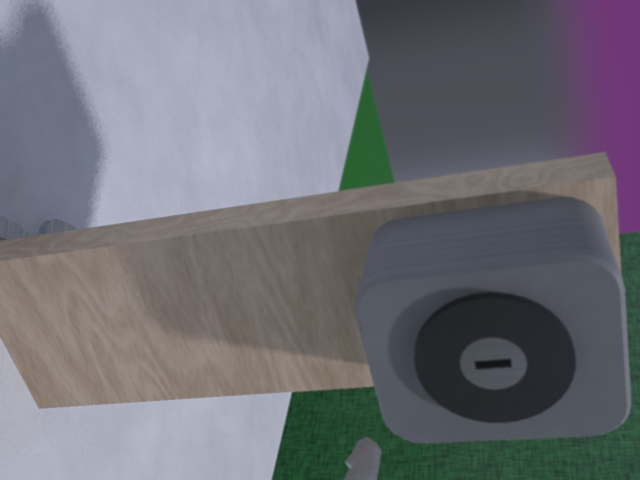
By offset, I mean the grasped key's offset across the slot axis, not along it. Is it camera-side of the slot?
No.

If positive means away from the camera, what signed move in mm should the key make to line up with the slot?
-12.2 mm

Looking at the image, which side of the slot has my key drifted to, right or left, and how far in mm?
Left, 23.6 mm

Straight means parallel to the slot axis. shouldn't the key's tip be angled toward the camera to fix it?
yes

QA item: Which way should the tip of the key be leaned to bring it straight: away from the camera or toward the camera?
The tip should be leaned 5° toward the camera.

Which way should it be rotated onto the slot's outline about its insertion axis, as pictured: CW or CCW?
CW

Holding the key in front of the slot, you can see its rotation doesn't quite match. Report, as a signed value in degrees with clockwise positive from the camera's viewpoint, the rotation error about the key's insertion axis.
-19 degrees

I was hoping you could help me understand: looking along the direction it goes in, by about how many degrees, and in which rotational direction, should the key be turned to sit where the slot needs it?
19° clockwise
